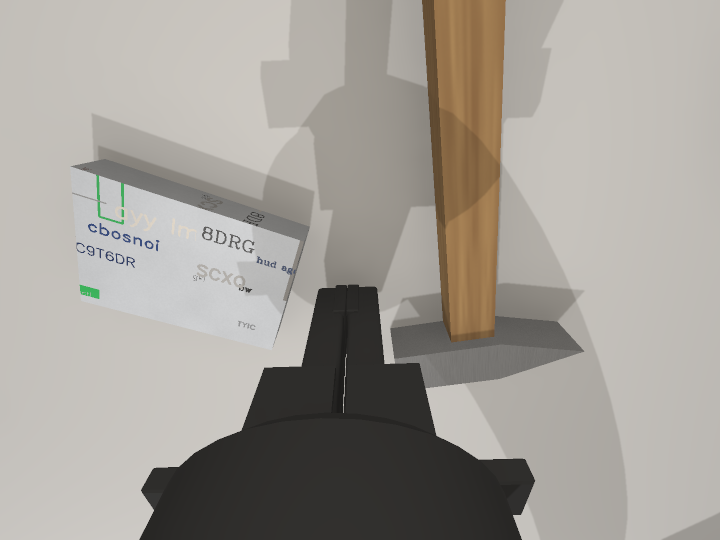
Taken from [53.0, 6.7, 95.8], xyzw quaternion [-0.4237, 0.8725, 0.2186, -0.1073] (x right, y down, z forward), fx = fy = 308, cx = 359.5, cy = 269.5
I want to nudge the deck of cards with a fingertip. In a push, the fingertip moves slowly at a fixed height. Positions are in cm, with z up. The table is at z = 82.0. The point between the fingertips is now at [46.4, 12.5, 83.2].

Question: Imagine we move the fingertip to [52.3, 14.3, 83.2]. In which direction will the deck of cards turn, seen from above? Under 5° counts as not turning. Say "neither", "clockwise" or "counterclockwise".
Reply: counterclockwise

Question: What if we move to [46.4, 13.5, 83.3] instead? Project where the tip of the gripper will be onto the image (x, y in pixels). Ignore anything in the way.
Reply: [332, 317]

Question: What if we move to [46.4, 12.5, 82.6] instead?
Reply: [349, 298]

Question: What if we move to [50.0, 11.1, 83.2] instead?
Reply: [323, 236]
